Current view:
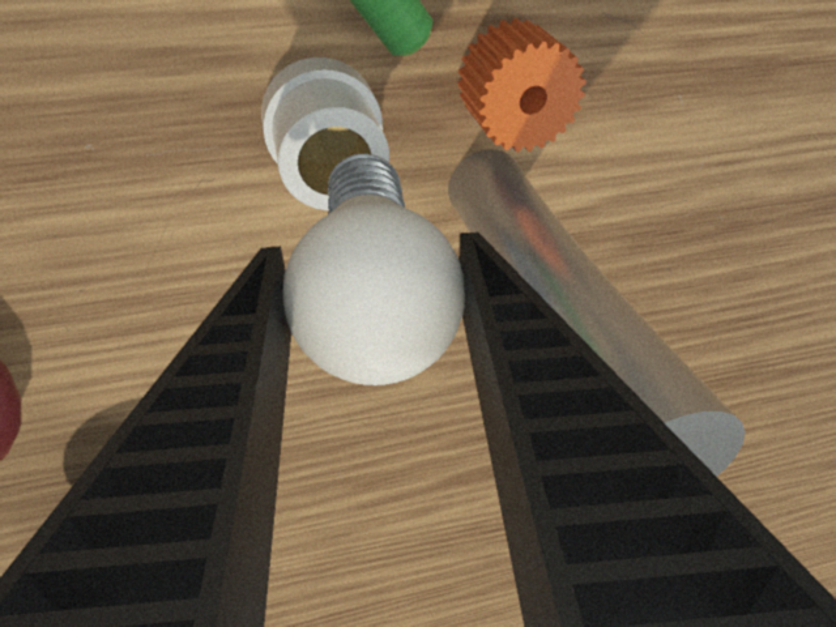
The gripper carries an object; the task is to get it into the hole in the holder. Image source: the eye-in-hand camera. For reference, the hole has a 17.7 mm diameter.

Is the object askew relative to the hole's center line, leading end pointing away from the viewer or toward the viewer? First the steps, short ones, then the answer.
If it were straight, the object would be seen about 31° from end-on
It's seen about 33° from end-on
Its back end leans 33 - 31 = 2° away from the viewer, so its leading end points toward the viewer
Final answer: Toward
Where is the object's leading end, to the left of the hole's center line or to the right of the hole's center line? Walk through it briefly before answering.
Leading end at [364, 184], hole at [335, 162]
Gap along the axis ≈ 7.7 mm
Pushed straight in, it lands at [358, 168]
Its miss has a component of 19.4 px to the right
Scale that way ≈ 4.23 px/mm
Offset = 19.4 / 4.23 = 4.6 mm
Final answer: Right
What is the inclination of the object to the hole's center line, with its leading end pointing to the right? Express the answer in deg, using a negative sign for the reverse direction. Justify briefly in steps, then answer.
Leading end at [364, 184]
50 mm back along its center line: [379, 342]
If it were straight, that would be at [417, 325]
The difference has a component of 42.2 px to the left
At about 5.75 px/mm, that's 42.2 / 5.75 = 7.3 mm
Its back end leans asin(7.3 / 50) = 8° that way, so its leading end points to the right
Final answer: 8
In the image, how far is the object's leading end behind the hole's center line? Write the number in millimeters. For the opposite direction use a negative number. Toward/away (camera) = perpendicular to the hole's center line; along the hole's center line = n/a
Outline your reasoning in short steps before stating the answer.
Leading end at [364, 184], hole at [335, 162]
Gap along the axis ≈ 7.7 mm
Pushed straight in, it lands at [358, 168]
Its miss has a component of 13.4 px away from the viewer
Scale that way ≈ 3.84 px/mm
Offset = 13.4 / 3.84 = 3.5 mm
Final answer: 3.5
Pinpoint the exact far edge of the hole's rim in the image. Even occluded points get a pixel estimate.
[346, 193]
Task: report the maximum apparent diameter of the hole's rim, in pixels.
75 px
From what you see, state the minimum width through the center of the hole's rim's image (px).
68 px
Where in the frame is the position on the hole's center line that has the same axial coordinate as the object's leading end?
[340, 178]
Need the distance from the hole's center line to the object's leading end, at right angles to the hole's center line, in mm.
5.8 mm
